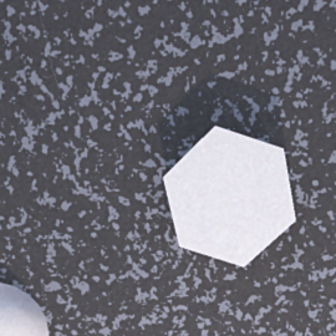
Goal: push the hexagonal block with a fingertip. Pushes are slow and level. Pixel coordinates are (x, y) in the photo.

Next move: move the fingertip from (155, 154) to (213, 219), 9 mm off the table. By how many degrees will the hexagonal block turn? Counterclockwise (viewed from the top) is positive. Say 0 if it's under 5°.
37
